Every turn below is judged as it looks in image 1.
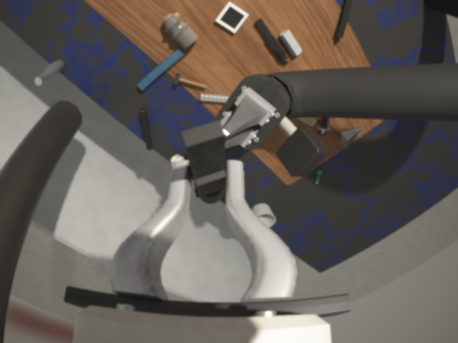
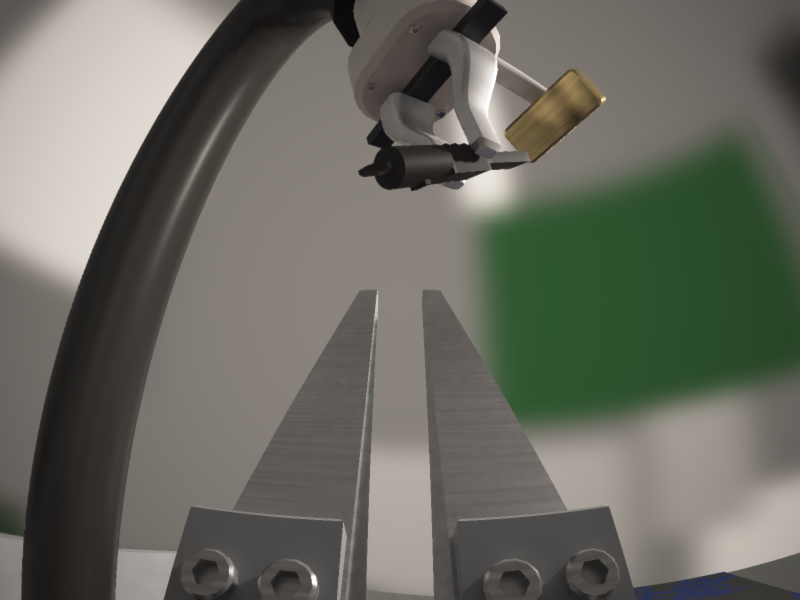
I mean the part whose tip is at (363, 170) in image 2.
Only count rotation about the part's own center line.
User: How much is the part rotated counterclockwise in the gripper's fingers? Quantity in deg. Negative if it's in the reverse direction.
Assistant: 19.6
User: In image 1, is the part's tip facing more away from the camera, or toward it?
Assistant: away
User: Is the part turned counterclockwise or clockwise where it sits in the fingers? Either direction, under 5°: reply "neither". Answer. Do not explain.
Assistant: counterclockwise
